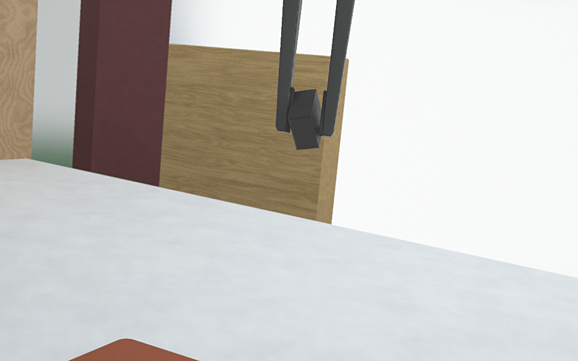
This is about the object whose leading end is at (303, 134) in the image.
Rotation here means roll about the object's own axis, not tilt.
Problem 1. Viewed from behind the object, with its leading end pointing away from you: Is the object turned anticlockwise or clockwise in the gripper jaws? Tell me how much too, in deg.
clockwise, 14 deg

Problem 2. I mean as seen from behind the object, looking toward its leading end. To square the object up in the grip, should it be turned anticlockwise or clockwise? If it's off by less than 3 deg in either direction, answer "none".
anticlockwise

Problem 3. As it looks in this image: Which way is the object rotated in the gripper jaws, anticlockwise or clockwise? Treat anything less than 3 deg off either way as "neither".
anticlockwise

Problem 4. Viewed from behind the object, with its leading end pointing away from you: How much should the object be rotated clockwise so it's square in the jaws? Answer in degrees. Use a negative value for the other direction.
-14
